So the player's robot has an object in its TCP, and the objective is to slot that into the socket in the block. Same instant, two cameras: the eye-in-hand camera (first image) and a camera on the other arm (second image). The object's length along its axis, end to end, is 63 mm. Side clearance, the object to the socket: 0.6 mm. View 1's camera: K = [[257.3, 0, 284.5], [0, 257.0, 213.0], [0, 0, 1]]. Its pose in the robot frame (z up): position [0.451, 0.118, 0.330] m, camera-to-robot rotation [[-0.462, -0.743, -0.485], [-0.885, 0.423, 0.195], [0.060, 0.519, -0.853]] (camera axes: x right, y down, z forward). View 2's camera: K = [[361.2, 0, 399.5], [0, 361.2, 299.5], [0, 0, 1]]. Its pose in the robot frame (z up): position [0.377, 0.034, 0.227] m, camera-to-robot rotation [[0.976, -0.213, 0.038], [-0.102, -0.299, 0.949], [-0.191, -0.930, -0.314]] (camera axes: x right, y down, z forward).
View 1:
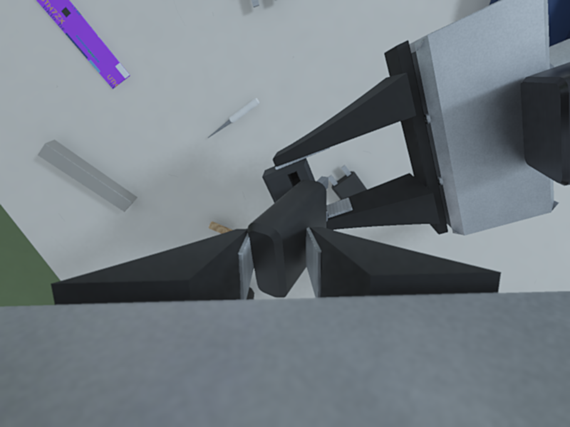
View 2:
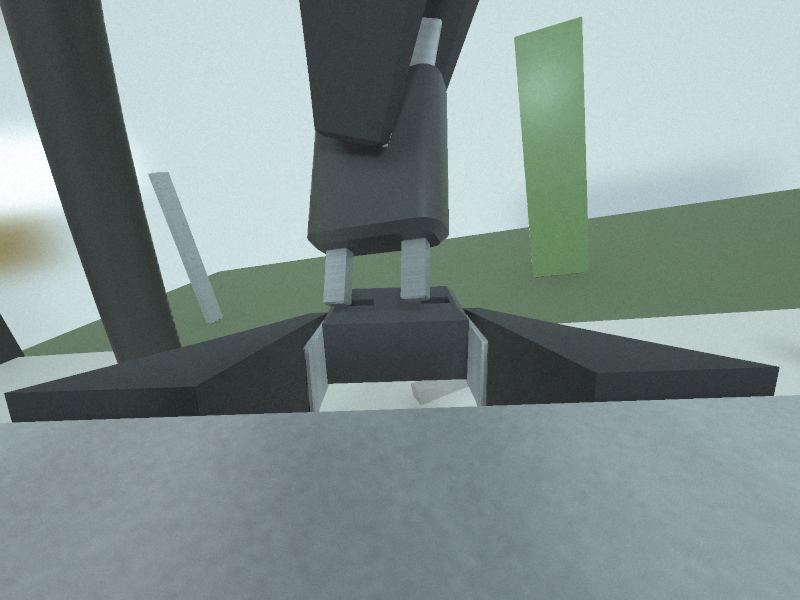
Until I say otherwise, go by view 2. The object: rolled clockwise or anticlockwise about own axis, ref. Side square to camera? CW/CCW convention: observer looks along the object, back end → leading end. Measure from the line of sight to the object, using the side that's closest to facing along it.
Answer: clockwise

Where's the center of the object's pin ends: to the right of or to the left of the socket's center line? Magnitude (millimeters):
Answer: left, 6.1 mm

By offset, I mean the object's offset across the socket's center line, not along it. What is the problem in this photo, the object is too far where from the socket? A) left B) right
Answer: A

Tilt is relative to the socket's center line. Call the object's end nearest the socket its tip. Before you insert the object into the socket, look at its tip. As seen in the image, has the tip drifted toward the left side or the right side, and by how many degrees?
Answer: The left side, 3 degrees

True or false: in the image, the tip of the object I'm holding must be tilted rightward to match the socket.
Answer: True

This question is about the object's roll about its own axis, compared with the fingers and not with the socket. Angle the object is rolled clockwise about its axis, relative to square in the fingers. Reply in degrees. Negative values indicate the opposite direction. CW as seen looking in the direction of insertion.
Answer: -4

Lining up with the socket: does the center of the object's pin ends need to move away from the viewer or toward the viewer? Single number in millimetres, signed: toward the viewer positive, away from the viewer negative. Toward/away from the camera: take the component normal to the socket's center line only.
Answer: -12.1

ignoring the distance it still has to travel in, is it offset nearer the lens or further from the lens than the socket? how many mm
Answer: nearer the lens, 12.1 mm

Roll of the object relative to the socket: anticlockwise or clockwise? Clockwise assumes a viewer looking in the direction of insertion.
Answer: clockwise

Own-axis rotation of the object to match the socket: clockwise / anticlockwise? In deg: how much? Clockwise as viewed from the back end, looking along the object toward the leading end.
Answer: anticlockwise, 21°

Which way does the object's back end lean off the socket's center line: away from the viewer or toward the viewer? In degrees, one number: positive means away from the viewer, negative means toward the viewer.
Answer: 30

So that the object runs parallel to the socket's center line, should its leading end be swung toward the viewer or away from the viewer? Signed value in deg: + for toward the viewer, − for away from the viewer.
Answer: -30
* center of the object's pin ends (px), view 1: (325, 198)
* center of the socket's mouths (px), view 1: (301, 195)
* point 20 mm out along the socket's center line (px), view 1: (303, 207)
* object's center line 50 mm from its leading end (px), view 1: (281, 247)
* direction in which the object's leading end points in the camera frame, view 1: [0.50, -0.47, 0.73]
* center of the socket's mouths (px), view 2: (397, 301)
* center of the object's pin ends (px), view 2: (374, 302)
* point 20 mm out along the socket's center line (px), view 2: (395, 232)
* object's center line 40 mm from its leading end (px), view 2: (378, 163)
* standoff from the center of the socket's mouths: 3.8 mm
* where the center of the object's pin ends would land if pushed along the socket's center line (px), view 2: (375, 316)
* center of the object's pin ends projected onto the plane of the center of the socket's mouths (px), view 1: (324, 196)
